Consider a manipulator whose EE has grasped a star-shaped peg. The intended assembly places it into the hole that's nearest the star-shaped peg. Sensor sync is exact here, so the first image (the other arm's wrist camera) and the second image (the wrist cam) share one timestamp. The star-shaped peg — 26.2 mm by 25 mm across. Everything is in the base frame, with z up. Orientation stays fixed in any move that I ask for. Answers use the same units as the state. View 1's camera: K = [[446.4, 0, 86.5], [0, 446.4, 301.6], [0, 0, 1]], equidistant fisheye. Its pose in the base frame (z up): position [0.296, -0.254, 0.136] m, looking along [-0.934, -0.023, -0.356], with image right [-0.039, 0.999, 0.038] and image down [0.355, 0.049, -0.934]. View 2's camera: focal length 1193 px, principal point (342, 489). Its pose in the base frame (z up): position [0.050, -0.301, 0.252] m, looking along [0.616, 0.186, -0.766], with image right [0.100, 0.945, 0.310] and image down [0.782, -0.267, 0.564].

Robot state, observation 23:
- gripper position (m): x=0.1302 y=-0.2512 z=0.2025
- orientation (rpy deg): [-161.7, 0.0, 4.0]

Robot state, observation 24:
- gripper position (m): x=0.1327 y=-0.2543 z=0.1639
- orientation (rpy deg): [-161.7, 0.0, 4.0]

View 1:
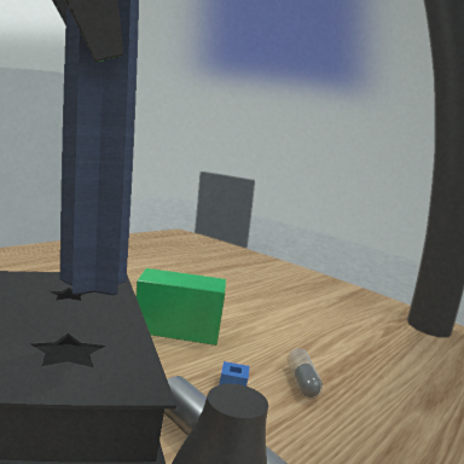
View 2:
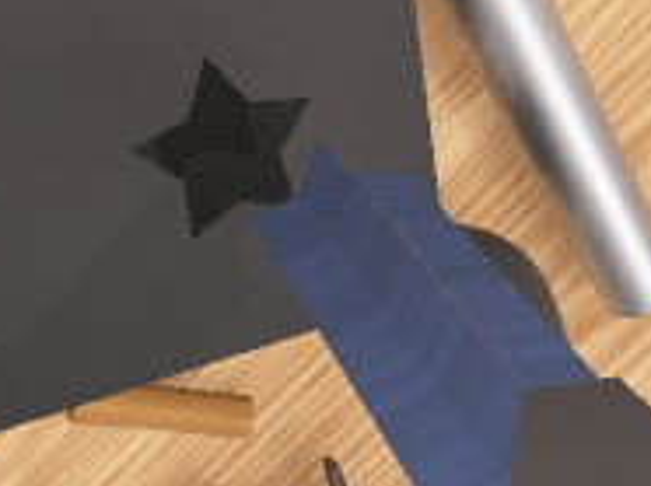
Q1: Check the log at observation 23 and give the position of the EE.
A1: x=0.1302 y=-0.2512 z=0.2025
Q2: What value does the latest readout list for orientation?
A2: [-161.7, 0.0, 4.0]
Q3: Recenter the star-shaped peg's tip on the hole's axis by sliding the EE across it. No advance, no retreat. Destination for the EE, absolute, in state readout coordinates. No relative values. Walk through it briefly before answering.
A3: Now at x=0.1327 y=-0.2543 z=0.1639
Move by x=-0.0022 y=-0.0095 z=0.0000
x: 0.1327 - 0.0022 = 0.1305
y: -0.2543 - 0.0095 = -0.2638
z: 0.1639 + 0.0000 = 0.1639
Answer: x=0.1305 y=-0.2638 z=0.1639
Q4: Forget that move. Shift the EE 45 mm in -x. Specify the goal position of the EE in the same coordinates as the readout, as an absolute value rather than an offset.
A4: x=0.0877 y=-0.2543 z=0.1639
